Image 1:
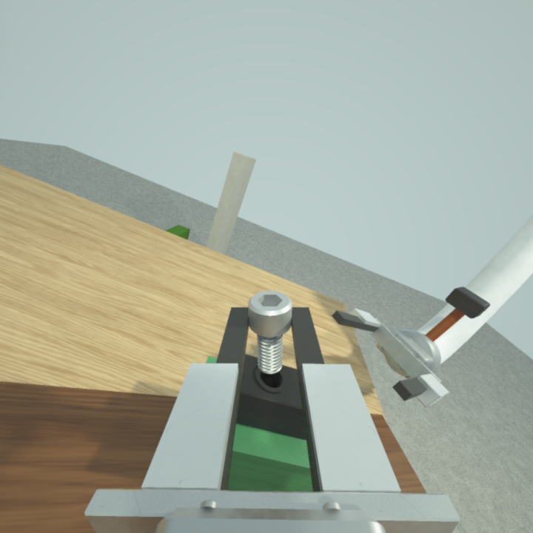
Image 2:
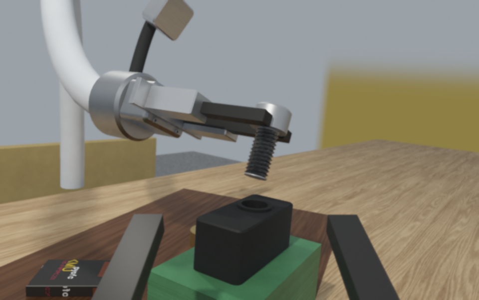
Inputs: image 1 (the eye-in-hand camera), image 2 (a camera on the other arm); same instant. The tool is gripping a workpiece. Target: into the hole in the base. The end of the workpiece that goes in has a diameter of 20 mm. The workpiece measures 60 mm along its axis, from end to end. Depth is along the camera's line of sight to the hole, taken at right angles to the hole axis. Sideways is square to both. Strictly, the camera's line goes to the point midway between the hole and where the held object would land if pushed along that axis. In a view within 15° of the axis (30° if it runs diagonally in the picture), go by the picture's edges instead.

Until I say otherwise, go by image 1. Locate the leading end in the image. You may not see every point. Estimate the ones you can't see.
(270, 364)
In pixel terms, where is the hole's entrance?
(271, 376)
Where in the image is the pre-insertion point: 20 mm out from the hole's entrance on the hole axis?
(280, 360)
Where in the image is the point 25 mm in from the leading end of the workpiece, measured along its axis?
(270, 339)
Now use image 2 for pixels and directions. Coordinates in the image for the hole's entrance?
(254, 204)
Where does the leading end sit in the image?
(255, 177)
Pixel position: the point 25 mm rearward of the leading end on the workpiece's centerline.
(263, 148)
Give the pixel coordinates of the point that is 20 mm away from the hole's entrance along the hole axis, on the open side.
(256, 179)
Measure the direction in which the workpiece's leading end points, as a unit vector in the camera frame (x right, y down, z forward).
[-0.27, 0.95, -0.15]
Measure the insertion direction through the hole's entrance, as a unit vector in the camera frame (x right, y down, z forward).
[-0.07, 0.99, 0.15]
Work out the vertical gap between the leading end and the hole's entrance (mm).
18.8
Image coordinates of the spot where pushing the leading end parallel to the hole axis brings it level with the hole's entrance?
(253, 200)
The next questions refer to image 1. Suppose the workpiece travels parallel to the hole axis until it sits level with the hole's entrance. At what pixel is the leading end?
(261, 380)
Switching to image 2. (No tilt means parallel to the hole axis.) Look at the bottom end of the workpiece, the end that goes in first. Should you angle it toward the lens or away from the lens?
away
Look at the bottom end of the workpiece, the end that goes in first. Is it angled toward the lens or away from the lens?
toward
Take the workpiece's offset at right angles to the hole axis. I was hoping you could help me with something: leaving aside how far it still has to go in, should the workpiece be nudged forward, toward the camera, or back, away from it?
forward
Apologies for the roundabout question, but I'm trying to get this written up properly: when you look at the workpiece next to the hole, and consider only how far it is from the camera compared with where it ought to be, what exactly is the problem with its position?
It's too far from the camera
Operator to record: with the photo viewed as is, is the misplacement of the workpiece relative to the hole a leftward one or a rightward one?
Leftward
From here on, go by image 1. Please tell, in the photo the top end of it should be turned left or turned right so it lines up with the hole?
right
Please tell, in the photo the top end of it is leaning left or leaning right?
left
